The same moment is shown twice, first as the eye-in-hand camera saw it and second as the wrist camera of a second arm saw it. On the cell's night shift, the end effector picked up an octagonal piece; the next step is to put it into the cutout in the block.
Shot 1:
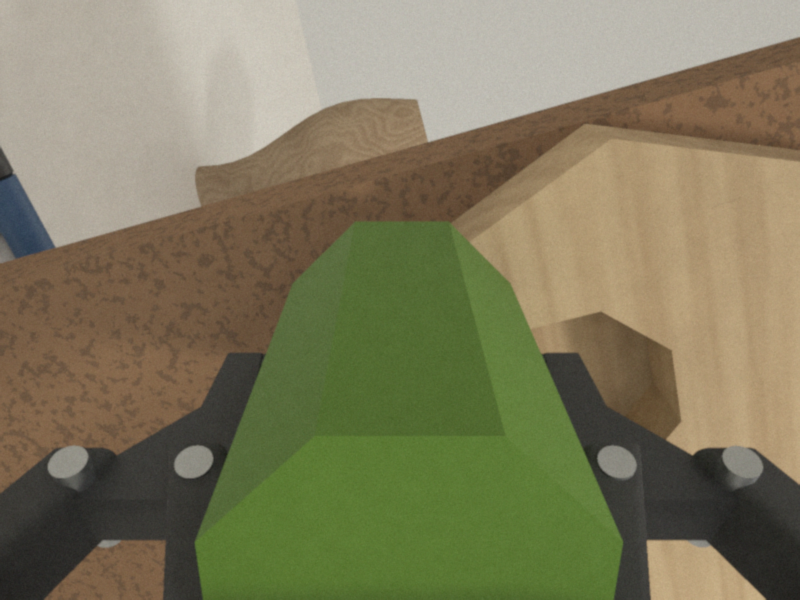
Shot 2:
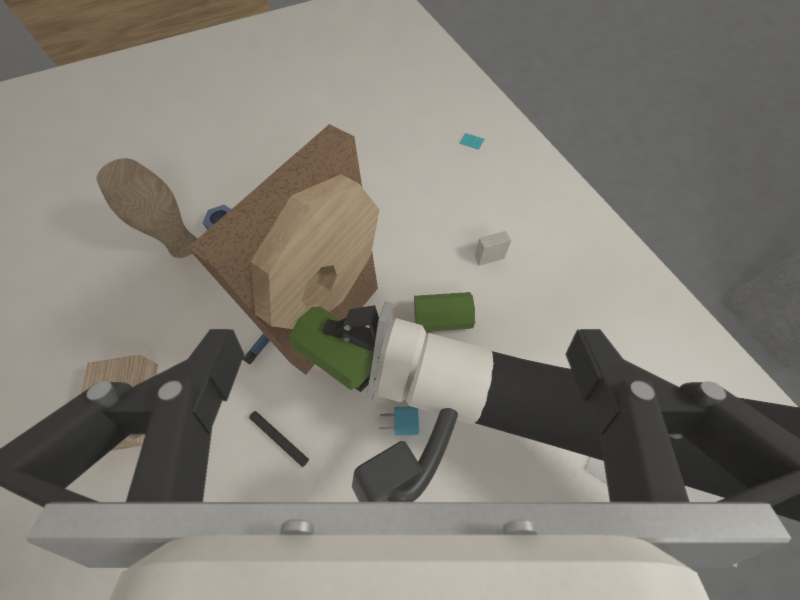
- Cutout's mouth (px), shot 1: (575, 410)
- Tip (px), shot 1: (401, 324)
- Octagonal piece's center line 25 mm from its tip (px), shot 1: (403, 395)
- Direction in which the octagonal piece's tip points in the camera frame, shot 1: [0.00, -0.39, 0.92]
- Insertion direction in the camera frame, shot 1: [0.00, -0.39, 0.92]
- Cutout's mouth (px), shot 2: (320, 287)
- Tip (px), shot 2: (306, 326)
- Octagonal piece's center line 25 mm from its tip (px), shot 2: (329, 342)
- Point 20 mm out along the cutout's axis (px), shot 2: (338, 299)
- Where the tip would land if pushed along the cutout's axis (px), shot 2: (305, 325)
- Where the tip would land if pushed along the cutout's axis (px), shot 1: (401, 321)
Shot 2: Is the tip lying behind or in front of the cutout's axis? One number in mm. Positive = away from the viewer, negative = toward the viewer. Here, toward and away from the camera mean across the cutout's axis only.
20.2
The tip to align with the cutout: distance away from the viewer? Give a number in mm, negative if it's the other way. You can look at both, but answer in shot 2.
-20.2
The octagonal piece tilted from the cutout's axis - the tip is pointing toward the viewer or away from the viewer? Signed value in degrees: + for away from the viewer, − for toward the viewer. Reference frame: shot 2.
0
